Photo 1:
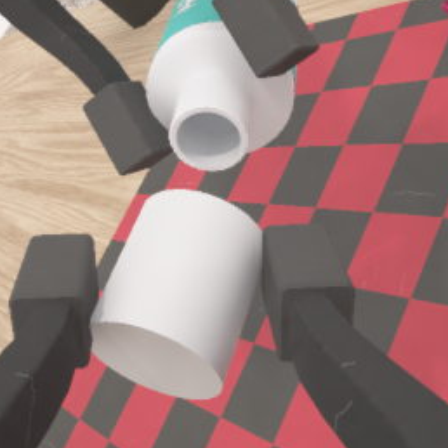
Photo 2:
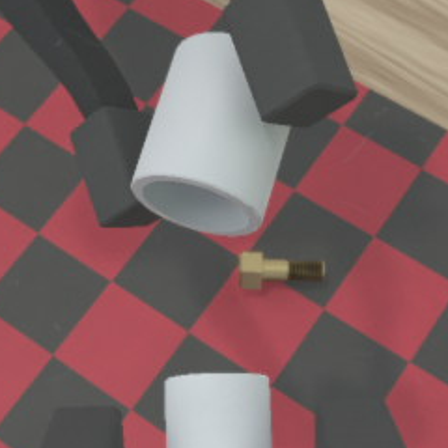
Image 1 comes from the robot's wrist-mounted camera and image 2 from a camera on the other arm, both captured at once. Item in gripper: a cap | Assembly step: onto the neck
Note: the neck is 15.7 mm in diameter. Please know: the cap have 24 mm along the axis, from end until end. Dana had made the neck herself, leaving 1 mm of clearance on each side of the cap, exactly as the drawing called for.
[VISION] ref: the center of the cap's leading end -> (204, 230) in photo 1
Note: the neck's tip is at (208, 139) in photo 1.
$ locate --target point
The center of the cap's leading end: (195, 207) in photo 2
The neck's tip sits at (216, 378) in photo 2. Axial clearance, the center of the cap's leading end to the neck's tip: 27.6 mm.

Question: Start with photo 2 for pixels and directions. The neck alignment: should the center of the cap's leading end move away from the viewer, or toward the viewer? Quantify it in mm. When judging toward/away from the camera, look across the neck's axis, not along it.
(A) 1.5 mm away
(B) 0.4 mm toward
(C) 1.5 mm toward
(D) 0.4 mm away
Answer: C

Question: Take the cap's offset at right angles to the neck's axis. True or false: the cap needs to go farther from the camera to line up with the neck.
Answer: False

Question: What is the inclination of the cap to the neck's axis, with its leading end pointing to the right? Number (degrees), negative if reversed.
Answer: -18

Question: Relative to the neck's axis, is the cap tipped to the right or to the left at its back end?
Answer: Right

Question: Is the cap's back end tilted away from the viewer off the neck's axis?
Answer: Yes

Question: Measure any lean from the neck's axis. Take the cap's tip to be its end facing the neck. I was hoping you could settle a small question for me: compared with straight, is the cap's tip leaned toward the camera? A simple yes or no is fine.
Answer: Yes
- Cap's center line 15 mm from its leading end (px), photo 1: (173, 308)
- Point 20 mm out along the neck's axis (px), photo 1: (193, 203)
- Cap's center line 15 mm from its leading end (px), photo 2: (221, 124)
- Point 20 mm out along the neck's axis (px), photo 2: (212, 250)
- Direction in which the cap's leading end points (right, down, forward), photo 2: [-0.29, 0.94, -0.19]
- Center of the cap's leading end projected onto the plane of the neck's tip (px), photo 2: (199, 380)
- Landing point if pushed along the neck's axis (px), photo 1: (223, 138)
